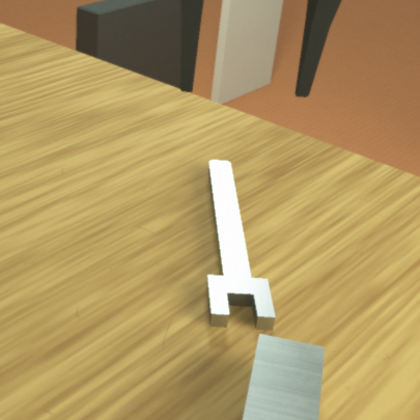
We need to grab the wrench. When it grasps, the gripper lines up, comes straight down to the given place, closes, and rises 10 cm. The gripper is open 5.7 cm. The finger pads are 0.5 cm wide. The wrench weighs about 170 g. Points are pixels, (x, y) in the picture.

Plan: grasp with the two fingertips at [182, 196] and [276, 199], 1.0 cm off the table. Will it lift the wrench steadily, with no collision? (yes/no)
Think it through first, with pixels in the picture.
Way in: clear.
Between the pads: nothing. They close 0.2 cm short of it.
Answer: no
